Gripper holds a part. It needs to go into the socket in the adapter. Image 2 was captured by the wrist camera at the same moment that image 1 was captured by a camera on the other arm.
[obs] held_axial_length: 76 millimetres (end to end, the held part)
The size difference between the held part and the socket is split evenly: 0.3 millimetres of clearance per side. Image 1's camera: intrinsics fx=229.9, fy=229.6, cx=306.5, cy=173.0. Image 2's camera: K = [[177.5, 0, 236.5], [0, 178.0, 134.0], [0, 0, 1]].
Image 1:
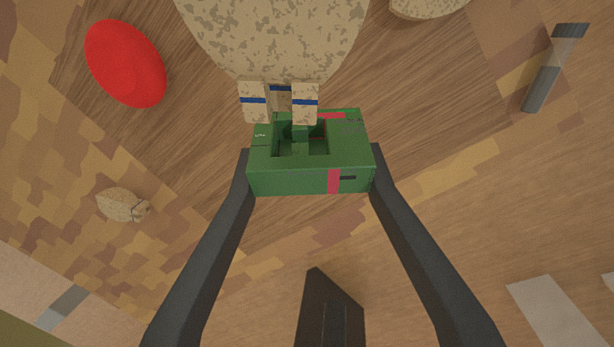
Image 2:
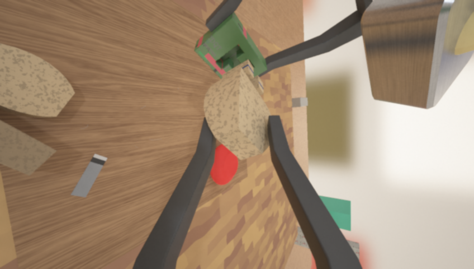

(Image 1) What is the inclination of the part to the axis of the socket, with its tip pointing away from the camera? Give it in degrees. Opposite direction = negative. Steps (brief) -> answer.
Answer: If it were straight, the part would be seen about 57° from end-on
It's seen about 58° from end-on
Its tail end leans 58 - 57 = 1° away from the camera, so its tip points towards the camera
Answer: -1
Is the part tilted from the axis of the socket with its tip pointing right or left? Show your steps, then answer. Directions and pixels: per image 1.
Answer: Tip at (284, 105)
30 mm back along its center line: (279, 21)
If it were straight, that would be at (273, 22)
The difference has a component of 5.6 px right
At about 3.19 px/mm, that's 5.6 / 3.19 = 1.8 mm
Its tail end leans asin(1.8 / 30) = 3° that way, so its tip points left
Answer: Left
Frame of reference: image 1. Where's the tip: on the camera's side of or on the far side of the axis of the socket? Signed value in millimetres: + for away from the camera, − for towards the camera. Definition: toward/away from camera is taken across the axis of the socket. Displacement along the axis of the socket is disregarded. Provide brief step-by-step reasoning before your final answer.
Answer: Image 1: tip at (284, 105), socket at (299, 135)
Image 2: tip at (243, 78), socket at (235, 64)
Let g be the gap along the axis, d the offset away from image 1's camera, and s the offset to the right in image 1
s ≈ -5.4 mm
In image 1 it looks 12.5 mm out along the axis: 0.76 g + 0.65 d + 0.02 s = 12.5
In image 2 it looks 7.1 mm across the axis (right is positive): -0.75 d - 0.66 s = 7.1
Solving: g = 20.6 mm, d = -4.7 mm
Answer: -4.7
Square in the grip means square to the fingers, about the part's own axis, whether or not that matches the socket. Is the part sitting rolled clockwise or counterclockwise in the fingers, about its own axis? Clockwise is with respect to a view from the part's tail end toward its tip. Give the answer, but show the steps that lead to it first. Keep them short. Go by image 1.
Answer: Across its tip, its midline runs from (254, 104) to (315, 106)
Square in the fingers, that would run from (261, 96) to (310, 115)
So it's rolled about 31° counterclockwise
Answer: Counterclockwise
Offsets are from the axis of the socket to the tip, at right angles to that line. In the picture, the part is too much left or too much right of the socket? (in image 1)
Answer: Too much left
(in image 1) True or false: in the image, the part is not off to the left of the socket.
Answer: False
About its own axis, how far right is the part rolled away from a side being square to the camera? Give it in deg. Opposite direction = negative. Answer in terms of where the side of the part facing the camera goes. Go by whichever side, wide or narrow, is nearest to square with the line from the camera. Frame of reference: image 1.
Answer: -8
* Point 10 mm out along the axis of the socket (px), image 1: (298, 118)
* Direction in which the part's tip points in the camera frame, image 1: [-0.02, 0.66, 0.75]
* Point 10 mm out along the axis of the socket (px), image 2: (235, 70)
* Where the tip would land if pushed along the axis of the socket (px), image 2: (242, 65)
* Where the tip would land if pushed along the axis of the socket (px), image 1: (289, 142)
